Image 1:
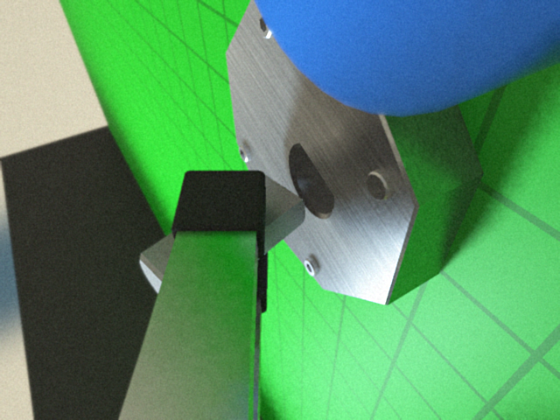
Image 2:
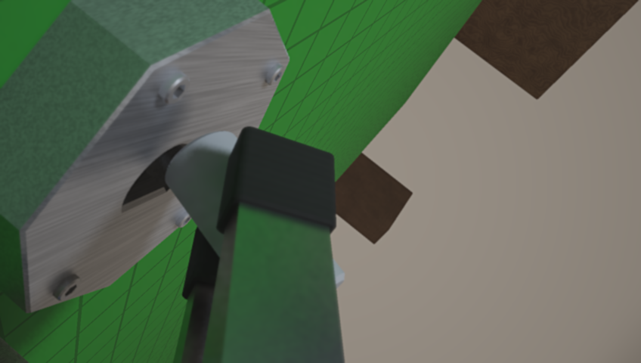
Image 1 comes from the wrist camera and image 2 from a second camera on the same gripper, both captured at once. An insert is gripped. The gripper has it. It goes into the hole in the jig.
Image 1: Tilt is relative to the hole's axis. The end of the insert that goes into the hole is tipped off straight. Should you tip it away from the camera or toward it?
toward
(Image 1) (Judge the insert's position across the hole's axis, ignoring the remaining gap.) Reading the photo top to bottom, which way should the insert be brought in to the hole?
Toward the top
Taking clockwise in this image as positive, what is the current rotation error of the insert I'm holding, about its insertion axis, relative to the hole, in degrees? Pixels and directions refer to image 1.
-19°
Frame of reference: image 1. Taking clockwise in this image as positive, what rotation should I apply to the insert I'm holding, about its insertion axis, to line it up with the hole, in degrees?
+19°
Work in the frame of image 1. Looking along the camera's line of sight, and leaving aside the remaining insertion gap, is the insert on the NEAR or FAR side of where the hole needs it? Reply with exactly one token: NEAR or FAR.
FAR
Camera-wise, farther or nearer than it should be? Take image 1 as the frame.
Farther
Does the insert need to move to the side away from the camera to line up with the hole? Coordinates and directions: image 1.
No
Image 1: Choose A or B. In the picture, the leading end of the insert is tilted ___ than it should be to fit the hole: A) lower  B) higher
B
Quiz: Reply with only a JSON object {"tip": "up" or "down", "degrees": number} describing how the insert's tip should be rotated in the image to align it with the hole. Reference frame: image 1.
{"tip": "down", "degrees": 11}
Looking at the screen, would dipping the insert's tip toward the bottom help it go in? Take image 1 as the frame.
Yes
